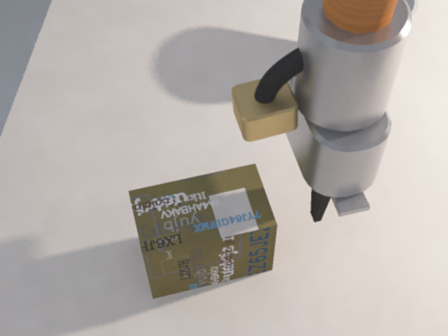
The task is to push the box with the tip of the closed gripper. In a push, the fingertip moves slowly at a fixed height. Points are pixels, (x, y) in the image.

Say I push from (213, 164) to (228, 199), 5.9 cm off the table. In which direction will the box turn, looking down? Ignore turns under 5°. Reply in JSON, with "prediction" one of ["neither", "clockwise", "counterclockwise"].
{"prediction": "clockwise"}
